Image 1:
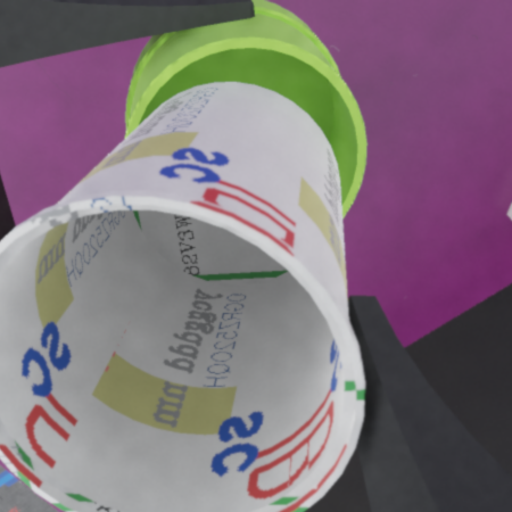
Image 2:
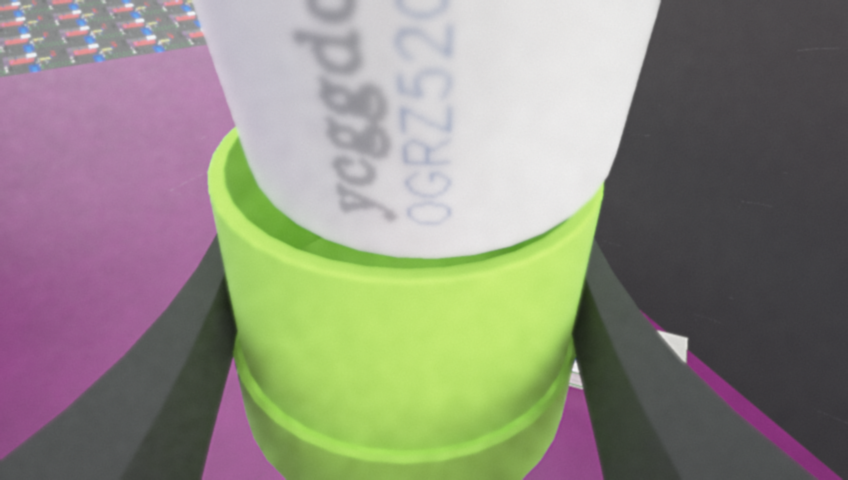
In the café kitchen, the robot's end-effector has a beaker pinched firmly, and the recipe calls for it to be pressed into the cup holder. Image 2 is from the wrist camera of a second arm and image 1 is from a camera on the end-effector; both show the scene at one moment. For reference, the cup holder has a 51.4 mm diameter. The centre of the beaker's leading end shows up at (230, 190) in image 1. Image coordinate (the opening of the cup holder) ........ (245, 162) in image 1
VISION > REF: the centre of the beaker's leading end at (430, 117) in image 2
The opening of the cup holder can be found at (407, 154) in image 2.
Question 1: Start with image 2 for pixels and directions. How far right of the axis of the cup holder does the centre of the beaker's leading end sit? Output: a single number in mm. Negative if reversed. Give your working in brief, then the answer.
Tip at (430, 117), cup holder at (407, 154)
Gap along the axis ≈ 8.1 mm
Pushed straight in, it lands at (428, 170)
Its miss has a component of 21.5 px right
Scale that way ≈ 7.07 px/mm
Offset = 21.5 / 7.07 = 3.0 mm
So: 3.0
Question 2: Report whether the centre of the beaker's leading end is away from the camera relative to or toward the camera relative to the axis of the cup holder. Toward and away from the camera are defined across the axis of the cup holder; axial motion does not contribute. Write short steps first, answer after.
Image 2: tip at (430, 117), cup holder at (407, 154)
Image 1: tip at (230, 190), cup holder at (245, 162)
Let g be the gap along the axis, d the offset away from image 2's camera, and s the offset to the right in image 2
s ≈ 3.0 mm
In image 2 it looks 4.8 mm out along the axis: 0.87 g + 0.5 d - 0.01 s = 4.8
In image 1 it looks -4.6 mm across the axis (right is positive): 0.99 d - 0.1 s = -4.6
Solving: g = 8.0 mm, d = -4.3 mm
So: Toward
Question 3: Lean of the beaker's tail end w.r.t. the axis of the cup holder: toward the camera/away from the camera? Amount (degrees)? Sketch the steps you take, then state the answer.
If it were straight, the beaker would be seen about 63° from end-on
It's seen about 52° from end-on
Its tail end leans 63 - 52 = 11° toward the camera, so its tip points away from the camera
So: 11 degrees toward
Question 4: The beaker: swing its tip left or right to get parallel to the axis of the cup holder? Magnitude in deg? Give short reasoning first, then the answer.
Tip at (430, 117)
10 mm back along its center line: (428, 50)
If it were straight, that would be at (433, 43)
The difference has a component of 4.2 px left
At about 8.27 px/mm, that's 4.2 / 8.27 = 0.5 mm
Its tail end leans asin(0.5 / 10) = 3° that way, so its tip points right
So: 3 degrees left
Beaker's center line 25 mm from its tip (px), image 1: (212, 236)
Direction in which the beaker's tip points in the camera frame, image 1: [0.18, -0.45, 0.88]
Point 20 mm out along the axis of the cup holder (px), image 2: (409, 15)
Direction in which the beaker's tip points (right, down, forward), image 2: [0.03, 0.66, 0.75]
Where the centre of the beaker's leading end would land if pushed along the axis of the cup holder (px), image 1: (228, 177)
